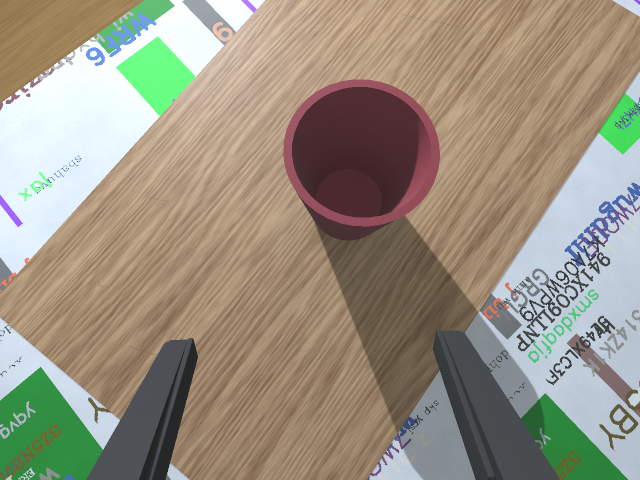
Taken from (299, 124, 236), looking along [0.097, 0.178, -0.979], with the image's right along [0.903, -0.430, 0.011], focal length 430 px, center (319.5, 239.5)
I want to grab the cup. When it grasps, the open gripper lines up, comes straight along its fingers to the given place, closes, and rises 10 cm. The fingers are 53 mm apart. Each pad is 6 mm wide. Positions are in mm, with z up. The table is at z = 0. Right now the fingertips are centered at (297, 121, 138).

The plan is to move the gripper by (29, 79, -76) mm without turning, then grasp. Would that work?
Yes.
